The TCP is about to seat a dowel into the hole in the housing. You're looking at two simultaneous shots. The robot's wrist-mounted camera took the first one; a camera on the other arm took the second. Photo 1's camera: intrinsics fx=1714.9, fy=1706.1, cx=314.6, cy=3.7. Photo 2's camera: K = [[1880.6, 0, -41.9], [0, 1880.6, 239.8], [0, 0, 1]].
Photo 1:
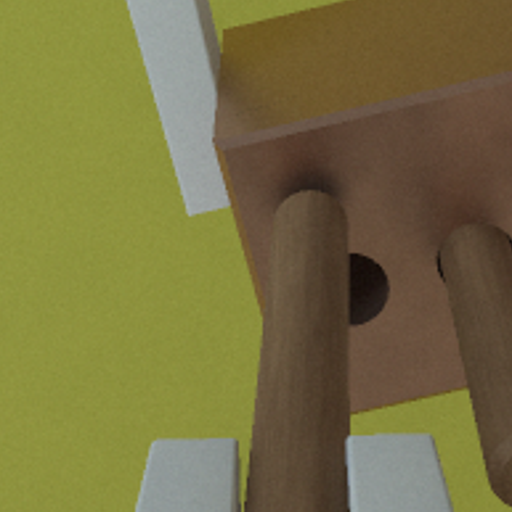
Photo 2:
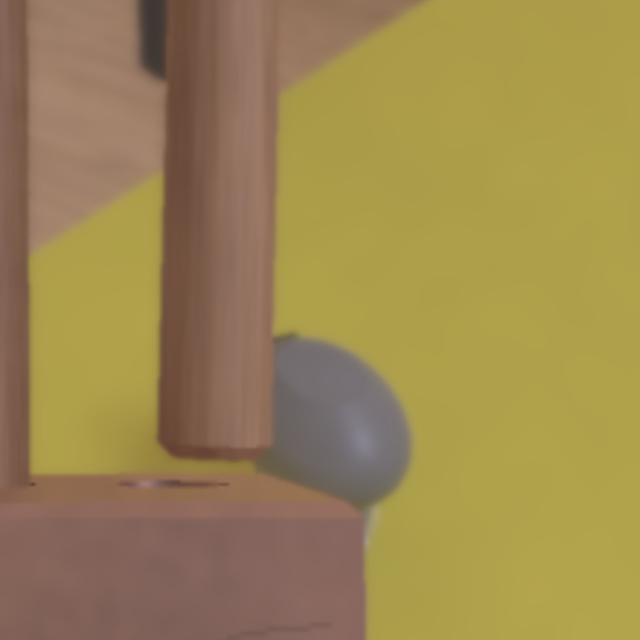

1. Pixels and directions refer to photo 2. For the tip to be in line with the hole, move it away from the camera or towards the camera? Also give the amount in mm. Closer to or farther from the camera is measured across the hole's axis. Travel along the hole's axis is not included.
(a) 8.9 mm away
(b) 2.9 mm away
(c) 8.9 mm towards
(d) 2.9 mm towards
a
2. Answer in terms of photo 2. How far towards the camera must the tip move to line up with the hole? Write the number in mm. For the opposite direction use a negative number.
-8.9
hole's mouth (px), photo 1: [348, 289]
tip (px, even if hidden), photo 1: [311, 221]
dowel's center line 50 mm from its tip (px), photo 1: [297, 496]
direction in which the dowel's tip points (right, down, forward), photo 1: [0.02, -0.26, 0.96]
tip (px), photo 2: [213, 458]
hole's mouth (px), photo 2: [170, 484]
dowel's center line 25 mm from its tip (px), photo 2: [222, 69]
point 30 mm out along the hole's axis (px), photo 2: [165, 51]
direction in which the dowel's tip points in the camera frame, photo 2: [-0.03, 1.00, -0.04]
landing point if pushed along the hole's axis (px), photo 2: [213, 492]
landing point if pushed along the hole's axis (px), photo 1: [310, 212]
